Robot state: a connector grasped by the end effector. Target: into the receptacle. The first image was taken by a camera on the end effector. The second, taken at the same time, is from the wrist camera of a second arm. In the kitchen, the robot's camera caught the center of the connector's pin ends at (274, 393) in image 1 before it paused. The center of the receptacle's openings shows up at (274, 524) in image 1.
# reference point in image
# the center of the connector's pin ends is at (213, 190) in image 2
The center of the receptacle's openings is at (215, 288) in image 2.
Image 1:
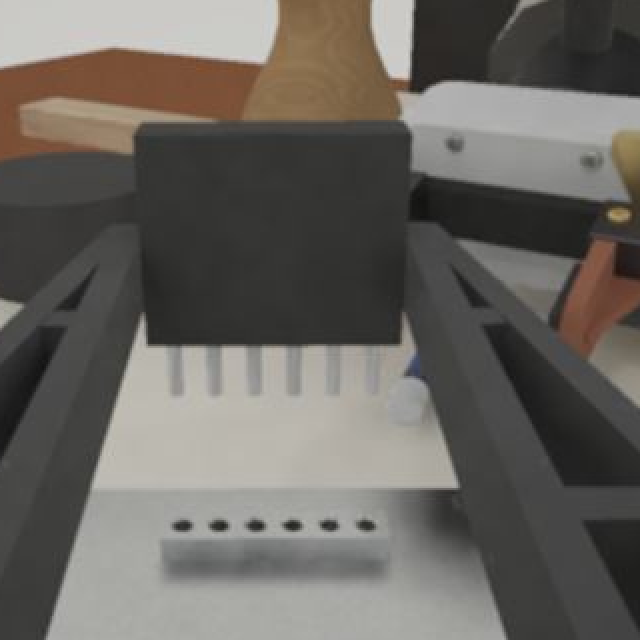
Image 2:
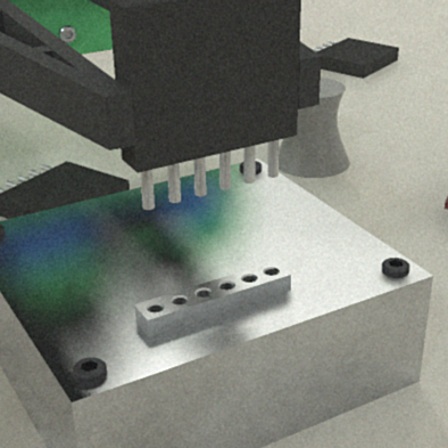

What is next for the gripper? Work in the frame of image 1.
It's lined up and straight, so slide it straight in.
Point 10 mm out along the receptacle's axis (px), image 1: (274, 463)
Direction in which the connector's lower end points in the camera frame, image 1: [0.01, 0.93, 0.37]
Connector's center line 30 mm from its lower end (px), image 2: (209, 21)
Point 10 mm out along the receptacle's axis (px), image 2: (214, 243)
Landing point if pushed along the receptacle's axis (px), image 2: (215, 288)
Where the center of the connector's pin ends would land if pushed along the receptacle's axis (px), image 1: (274, 524)
